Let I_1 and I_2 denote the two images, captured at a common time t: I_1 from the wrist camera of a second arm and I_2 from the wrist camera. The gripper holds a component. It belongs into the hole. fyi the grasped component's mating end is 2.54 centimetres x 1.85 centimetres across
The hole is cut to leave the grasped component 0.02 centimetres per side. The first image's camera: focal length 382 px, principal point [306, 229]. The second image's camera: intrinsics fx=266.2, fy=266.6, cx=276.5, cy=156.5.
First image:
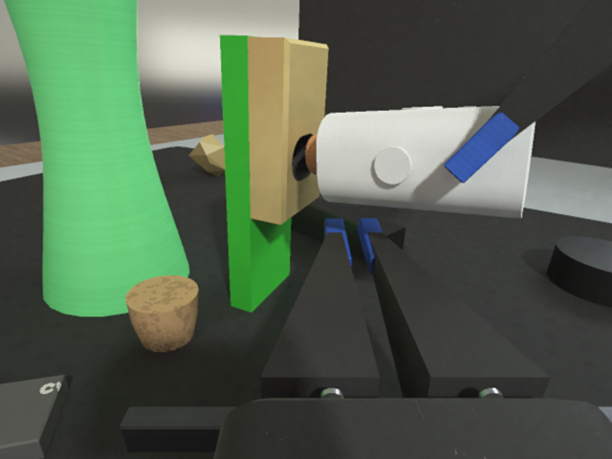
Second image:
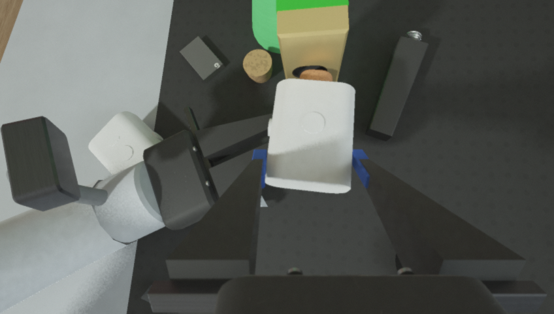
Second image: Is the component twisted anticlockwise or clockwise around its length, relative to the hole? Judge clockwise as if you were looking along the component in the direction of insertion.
Clockwise

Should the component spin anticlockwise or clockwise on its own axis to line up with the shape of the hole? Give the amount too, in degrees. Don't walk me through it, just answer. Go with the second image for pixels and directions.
4 degrees anticlockwise

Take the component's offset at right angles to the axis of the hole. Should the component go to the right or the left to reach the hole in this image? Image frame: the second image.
The left

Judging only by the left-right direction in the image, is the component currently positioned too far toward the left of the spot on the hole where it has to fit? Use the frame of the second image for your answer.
No

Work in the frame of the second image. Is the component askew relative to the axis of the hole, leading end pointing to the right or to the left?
Right

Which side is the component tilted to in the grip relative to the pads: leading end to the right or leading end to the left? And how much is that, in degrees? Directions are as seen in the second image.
7 degrees right

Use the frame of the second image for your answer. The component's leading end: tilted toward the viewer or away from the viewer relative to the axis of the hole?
Away

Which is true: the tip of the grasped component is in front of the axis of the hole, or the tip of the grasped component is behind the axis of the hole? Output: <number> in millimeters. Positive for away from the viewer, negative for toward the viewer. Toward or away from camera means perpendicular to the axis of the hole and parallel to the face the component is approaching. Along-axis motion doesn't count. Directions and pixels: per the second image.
-1.2

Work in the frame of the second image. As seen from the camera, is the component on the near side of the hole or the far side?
near
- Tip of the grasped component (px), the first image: [318, 153]
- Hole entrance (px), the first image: [304, 157]
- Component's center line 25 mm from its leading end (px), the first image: [368, 154]
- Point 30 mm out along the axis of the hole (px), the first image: [367, 166]
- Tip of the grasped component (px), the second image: [316, 76]
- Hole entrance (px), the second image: [309, 72]
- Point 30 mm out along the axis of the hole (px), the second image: [310, 108]
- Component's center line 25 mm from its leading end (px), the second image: [313, 105]
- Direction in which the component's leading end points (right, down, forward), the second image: [0.12, -0.95, 0.28]
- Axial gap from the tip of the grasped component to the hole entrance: 4.8 mm
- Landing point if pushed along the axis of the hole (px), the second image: [316, 71]
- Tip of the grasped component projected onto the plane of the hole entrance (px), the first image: [309, 152]

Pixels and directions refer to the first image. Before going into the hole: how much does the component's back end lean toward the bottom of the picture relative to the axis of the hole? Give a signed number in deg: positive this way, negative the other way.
-6

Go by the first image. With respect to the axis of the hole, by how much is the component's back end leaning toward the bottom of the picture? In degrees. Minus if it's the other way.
-6
